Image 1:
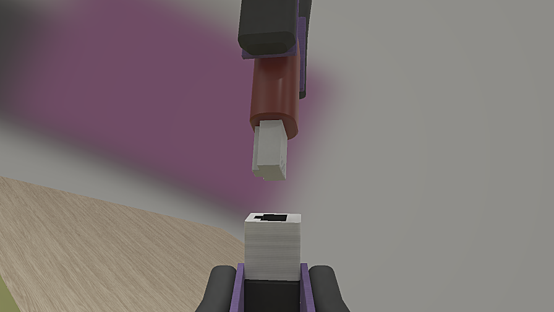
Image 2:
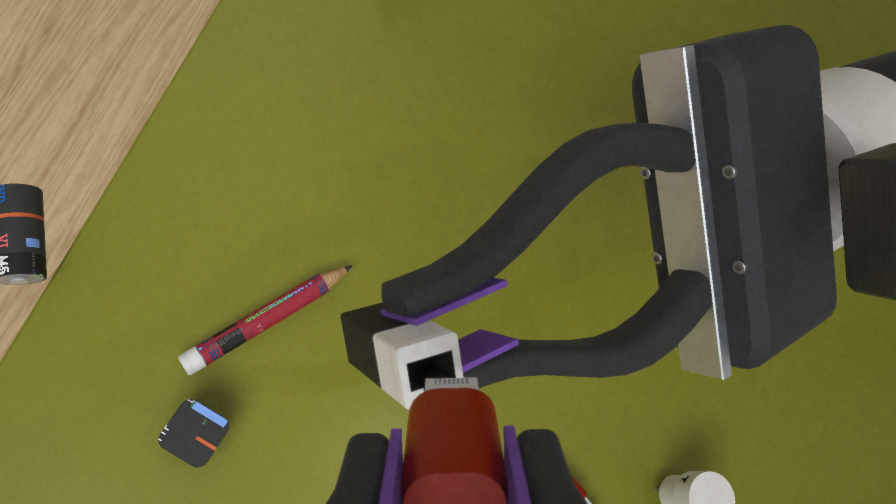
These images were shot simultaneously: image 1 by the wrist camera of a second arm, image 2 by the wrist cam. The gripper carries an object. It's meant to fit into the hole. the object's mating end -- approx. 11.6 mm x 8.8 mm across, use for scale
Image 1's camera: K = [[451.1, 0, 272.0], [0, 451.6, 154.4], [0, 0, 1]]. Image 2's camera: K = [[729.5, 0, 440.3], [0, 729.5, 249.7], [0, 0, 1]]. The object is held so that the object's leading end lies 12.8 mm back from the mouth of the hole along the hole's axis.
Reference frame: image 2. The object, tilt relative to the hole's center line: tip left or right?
Right
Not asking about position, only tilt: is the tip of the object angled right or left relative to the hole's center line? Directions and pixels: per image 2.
Right
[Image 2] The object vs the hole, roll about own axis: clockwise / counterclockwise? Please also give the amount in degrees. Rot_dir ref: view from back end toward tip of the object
7° clockwise
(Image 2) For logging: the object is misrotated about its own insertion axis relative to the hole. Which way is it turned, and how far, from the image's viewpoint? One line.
clockwise 7 degrees
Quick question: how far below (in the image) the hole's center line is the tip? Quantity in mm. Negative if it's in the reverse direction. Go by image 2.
+1.2
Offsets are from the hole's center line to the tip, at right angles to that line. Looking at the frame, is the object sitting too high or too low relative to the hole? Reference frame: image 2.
Too low
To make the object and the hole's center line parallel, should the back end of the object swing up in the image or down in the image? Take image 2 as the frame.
Up
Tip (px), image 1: (271, 173)
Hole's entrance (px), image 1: (274, 217)
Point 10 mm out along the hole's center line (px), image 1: (274, 183)
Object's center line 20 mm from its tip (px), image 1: (274, 114)
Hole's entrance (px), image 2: (431, 370)
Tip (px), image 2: (451, 391)
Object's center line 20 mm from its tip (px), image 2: (452, 429)
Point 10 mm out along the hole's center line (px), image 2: (449, 382)
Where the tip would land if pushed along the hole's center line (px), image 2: (428, 375)
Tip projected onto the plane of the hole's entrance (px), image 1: (271, 216)
